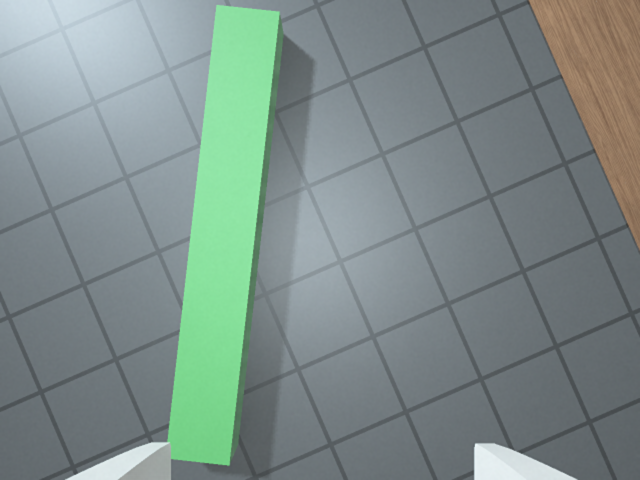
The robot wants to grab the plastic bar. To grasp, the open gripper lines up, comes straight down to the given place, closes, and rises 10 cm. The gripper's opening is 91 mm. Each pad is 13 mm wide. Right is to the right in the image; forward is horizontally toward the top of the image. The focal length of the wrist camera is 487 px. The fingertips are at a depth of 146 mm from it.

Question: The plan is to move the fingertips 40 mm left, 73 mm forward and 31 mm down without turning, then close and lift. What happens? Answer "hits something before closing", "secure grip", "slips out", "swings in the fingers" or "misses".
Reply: misses

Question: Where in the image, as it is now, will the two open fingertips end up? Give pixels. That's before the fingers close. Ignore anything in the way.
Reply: (90, 225) and (338, 225)

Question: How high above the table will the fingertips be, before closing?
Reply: 27 mm
